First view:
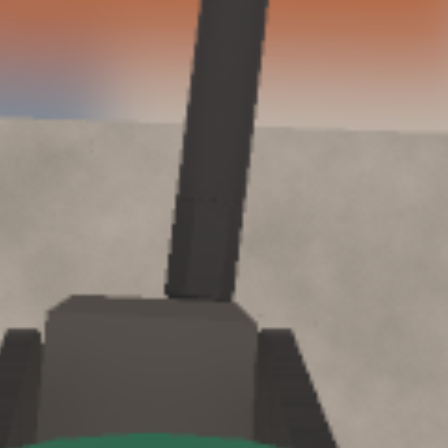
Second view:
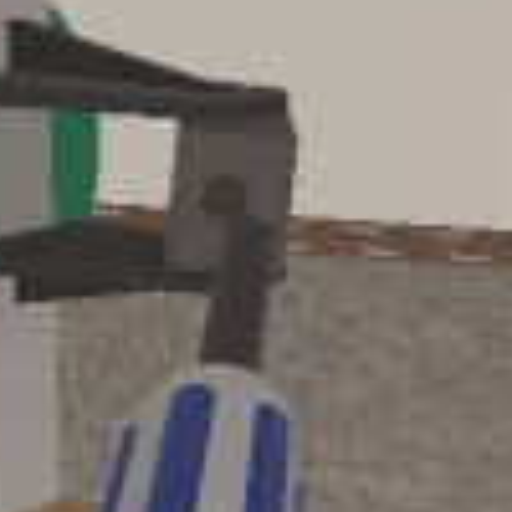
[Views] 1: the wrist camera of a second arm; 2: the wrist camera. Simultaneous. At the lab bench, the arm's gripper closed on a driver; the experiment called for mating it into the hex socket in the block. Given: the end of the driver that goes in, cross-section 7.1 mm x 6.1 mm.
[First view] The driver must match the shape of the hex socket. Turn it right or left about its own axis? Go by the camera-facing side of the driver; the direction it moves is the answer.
left

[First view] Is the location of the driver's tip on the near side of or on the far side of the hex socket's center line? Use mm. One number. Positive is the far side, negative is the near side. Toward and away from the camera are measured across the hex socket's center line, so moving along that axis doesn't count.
3

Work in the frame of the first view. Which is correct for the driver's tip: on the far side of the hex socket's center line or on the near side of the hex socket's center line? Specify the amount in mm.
3 mm to the far side

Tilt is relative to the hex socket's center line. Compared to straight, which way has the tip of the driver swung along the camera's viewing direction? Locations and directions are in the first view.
Away from the camera

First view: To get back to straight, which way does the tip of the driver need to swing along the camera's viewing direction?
Toward the camera

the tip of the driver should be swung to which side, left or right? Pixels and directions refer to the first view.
right

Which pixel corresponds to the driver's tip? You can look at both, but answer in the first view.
(198, 302)

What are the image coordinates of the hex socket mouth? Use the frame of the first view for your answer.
(145, 305)

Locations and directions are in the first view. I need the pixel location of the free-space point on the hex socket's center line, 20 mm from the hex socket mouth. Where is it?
(158, 110)

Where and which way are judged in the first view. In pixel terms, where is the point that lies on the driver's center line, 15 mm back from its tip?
(215, 156)

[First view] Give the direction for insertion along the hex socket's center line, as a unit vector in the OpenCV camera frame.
[-0.07, 0.98, -0.21]

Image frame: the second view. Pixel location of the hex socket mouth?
(225, 198)

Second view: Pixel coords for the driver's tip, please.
(249, 238)

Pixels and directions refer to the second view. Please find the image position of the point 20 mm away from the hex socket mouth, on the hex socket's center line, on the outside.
(229, 235)

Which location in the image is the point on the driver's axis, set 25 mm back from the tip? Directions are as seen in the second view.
(238, 301)

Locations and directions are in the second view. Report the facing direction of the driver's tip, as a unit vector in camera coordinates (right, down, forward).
[0.08, -0.43, 0.90]

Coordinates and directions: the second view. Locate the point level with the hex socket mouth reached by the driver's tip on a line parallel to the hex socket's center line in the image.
(249, 236)

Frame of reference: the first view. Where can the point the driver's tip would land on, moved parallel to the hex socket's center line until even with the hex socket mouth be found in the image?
(197, 313)

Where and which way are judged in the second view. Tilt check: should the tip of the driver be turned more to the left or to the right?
left

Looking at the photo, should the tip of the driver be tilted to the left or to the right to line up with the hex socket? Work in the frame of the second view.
To the left.
